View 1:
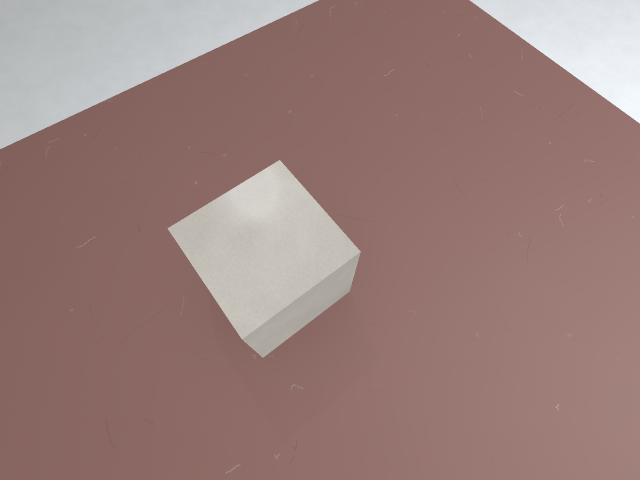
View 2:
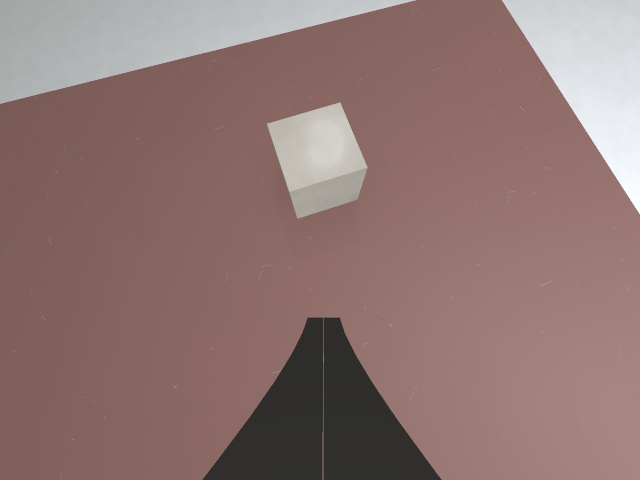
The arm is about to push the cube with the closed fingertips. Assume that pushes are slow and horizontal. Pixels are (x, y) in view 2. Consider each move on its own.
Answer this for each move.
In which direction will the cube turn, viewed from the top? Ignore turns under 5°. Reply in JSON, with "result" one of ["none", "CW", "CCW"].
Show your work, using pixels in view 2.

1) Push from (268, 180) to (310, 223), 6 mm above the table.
Center of mass: (316, 165)
Looking along the push, its line passes 33 mm right of the center of mass.
Pushing on the right turns it counterclockwise.
Answer: {"result": "CCW"}

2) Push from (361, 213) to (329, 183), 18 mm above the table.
Center of mass: (316, 165)
Looking along the push, its line passes 1 mm right of the center of mass.
That leaves almost no lever to turn it.
Answer: {"result": "none"}

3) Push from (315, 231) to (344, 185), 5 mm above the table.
Center of mass: (316, 165)
Looking along the push, its line passes 24 mm right of the center of mass.
Pushing on the right turns it counterclockwise.
Answer: {"result": "CCW"}
